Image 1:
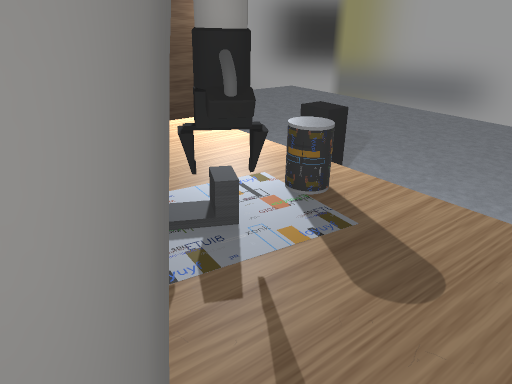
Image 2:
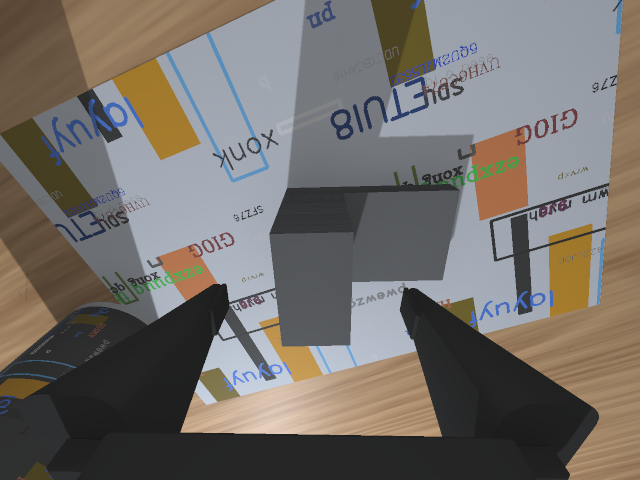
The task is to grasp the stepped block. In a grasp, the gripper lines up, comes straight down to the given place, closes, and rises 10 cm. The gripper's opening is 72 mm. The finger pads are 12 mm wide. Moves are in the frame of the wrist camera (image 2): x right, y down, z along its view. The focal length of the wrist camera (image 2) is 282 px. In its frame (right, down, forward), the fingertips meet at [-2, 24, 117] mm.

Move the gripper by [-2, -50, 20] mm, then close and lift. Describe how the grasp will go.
It's held firmly, and lifts cleanly.
